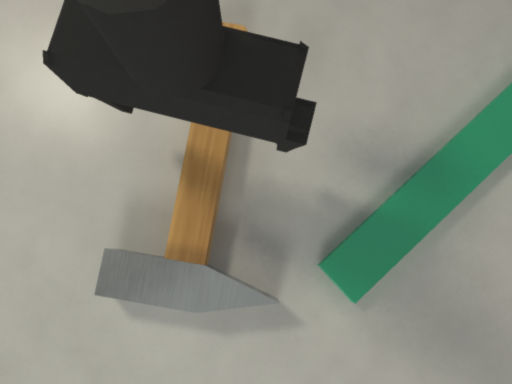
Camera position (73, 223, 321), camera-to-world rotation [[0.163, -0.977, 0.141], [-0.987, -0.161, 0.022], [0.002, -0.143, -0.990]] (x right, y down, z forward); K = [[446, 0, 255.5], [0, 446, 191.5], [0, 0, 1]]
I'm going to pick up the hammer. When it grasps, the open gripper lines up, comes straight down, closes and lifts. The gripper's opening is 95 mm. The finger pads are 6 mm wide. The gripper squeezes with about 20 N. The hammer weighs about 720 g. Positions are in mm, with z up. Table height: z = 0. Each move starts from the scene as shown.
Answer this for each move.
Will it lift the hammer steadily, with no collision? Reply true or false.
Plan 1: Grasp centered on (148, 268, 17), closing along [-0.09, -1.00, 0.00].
false
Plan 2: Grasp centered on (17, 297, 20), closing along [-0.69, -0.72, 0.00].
false
